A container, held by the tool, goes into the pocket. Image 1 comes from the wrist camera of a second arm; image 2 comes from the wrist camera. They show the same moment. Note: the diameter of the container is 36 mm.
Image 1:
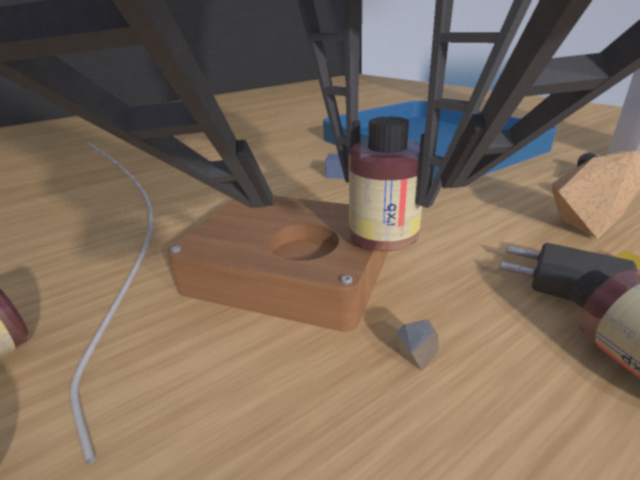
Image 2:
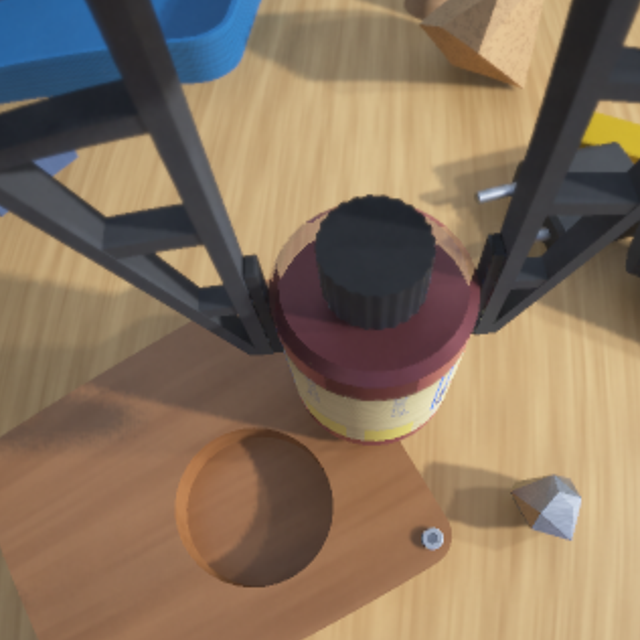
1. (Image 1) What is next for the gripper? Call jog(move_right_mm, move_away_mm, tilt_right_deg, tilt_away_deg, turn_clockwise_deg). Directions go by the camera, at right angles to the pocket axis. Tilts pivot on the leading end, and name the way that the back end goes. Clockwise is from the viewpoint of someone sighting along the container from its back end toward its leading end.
jog(-42.5, -0.1, 0, 0, 0)
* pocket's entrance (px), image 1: (303, 241)
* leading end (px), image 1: (383, 235)
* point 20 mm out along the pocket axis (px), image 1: (300, 207)
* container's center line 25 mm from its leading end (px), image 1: (385, 191)
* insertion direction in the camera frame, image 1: [0.04, 0.86, 0.50]
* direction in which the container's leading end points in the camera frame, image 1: [0.04, 0.86, 0.50]
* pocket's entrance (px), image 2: (252, 506)
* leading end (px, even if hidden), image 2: (372, 374)
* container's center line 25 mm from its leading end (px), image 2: (373, 333)
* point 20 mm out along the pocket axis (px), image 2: (233, 495)
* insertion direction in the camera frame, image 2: [0.08, 0.27, 0.96]
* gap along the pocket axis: 3 mm
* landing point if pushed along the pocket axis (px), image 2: (372, 377)
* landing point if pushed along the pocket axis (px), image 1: (383, 239)
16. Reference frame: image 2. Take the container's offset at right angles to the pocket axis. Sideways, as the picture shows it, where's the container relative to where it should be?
Too far right
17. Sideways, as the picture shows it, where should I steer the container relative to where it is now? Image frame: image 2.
Further left
